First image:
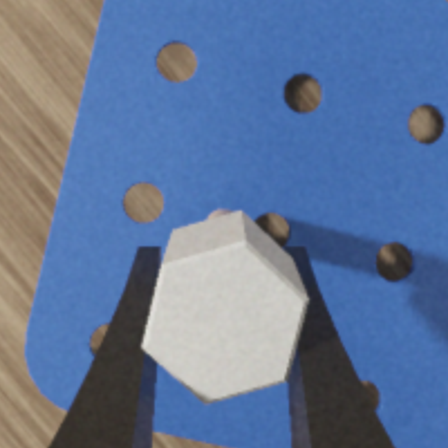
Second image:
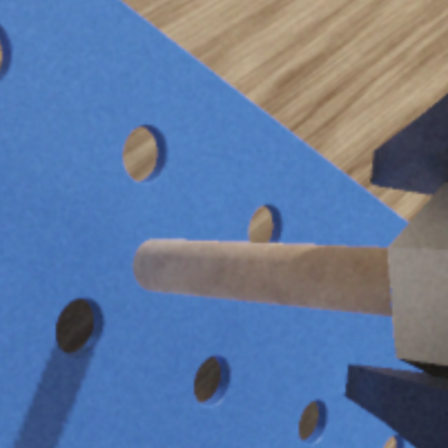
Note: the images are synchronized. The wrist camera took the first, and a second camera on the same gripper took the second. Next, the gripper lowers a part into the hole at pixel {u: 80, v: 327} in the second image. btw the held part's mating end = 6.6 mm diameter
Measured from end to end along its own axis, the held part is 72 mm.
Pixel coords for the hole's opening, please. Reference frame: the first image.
(271, 232)
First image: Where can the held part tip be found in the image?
(223, 226)
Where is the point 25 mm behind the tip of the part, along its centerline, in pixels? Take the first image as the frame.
(224, 250)
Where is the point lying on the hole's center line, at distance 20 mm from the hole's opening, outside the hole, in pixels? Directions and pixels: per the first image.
(286, 236)
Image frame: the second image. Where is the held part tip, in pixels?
(152, 265)
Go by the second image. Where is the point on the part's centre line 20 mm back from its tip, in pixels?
(256, 272)
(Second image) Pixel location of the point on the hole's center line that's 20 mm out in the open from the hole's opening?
(184, 357)
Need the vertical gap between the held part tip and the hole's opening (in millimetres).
9.9 mm
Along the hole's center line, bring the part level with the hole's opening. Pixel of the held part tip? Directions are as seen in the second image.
(102, 255)
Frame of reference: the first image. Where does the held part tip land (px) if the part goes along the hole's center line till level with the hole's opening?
(219, 225)
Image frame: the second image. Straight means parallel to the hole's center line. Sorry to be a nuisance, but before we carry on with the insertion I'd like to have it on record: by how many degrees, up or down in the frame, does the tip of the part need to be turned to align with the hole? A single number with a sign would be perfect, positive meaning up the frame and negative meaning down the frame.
+4°
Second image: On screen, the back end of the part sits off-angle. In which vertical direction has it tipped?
Up
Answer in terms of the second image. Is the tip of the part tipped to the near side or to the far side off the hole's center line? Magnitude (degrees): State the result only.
far side, 7°
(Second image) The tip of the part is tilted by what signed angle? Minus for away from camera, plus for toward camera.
-7°
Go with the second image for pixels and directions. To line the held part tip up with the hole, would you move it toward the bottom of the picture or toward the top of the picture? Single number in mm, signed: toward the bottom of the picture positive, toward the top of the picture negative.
10.0
